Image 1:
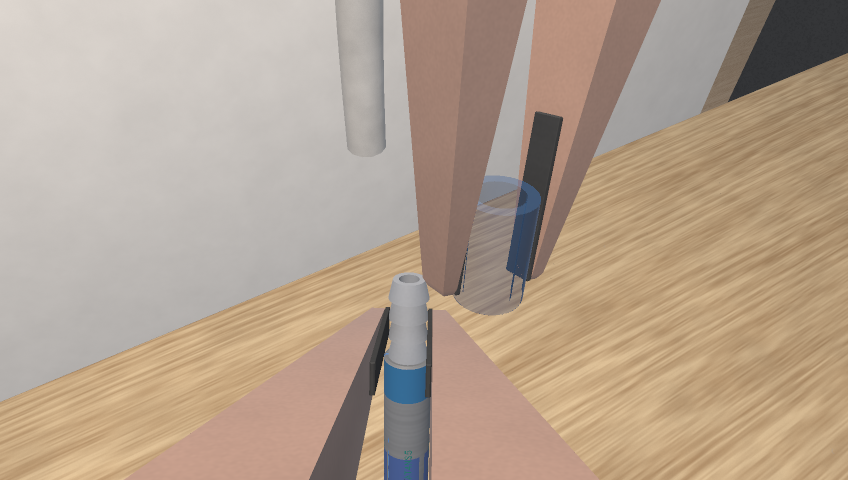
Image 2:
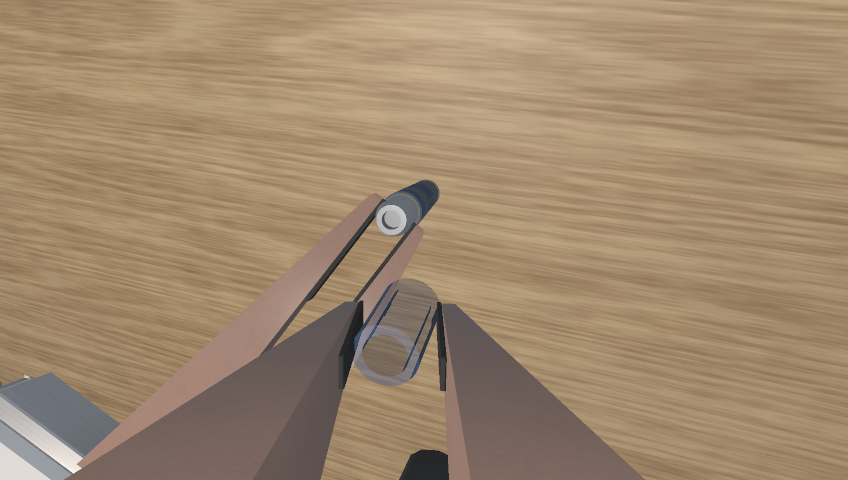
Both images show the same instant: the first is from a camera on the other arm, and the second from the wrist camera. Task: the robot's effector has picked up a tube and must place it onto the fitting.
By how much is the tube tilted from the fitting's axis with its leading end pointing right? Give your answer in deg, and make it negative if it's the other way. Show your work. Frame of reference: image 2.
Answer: Leading end at (410, 305)
20 mm back along its center line: (391, 342)
If it were straight, that would be at (402, 326)
The difference has a component of 10.7 px left
At about 4.1 px/mm, that's 10.7 / 4.1 = 2.6 mm
Its rear end leans asin(2.6 / 20) = 7° that way, so its leading end points right
Answer: 7
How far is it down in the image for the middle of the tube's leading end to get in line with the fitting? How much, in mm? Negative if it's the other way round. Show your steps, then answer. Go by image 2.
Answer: Leading end at (410, 305), fitting at (391, 220)
Gap along the axis ≈ 3.9 mm
Pushed straight on, it lands at (412, 301)
Its miss has a component of 81.1 px down in the image
Scale that way ≈ 3.51 px/mm
Offset = 81.1 / 3.51 = 23.1 mm
Answer: -23.1
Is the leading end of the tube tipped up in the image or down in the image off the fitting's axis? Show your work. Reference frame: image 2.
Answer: Leading end at (410, 305)
20 mm back along its center line: (391, 342)
If it were straight, that would be at (402, 326)
The difference has a component of 17.1 px down in the image
At about 3.98 px/mm, that's 17.1 / 3.98 = 4.3 mm
Its rear end leans asin(4.3 / 20) = 12° that way, so its leading end points up in the image
Answer: Up
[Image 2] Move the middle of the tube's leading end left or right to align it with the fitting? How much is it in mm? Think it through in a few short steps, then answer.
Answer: Leading end at (410, 305), fitting at (391, 220)
Gap along the axis ≈ 3.9 mm
Pushed straight on, it lands at (412, 301)
Its miss has a component of 20.6 px right
Scale that way ≈ 3.54 px/mm
Offset = 20.6 / 3.54 = 5.8 mm
Answer: Left, 5.8 mm
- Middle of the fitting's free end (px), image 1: (409, 278)
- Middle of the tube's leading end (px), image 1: (486, 292)
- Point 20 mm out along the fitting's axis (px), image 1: (410, 204)
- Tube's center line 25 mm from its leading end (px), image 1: (499, 198)
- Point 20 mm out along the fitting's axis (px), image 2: (379, 228)
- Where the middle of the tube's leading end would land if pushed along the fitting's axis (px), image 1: (485, 307)
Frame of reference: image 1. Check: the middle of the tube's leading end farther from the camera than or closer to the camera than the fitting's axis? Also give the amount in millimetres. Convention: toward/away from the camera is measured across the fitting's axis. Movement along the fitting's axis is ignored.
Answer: Closer, 14.3 mm
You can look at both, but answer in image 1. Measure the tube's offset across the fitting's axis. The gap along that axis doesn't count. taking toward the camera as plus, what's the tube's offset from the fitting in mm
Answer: +14.3 mm
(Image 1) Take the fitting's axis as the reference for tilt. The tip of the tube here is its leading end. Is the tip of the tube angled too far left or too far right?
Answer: Too far left
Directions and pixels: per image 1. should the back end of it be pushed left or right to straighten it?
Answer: left
